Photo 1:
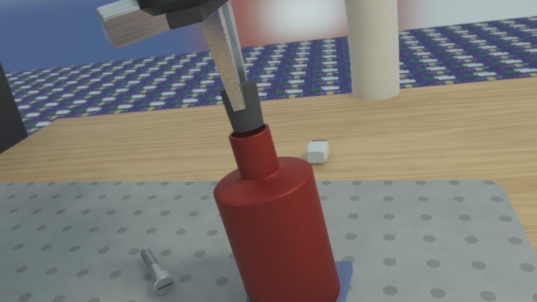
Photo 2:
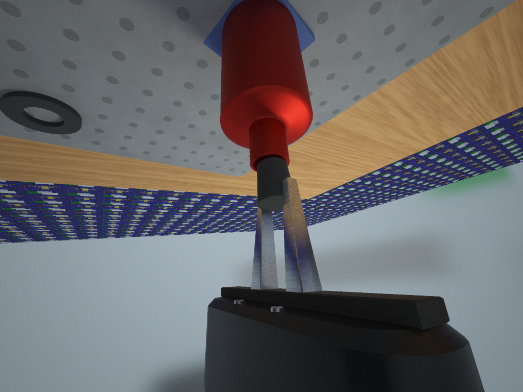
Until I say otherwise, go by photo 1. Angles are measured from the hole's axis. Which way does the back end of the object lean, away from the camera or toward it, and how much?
Away from the camera, 3.6 degrees.
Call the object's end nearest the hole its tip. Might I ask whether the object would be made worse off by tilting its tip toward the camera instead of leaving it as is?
Yes
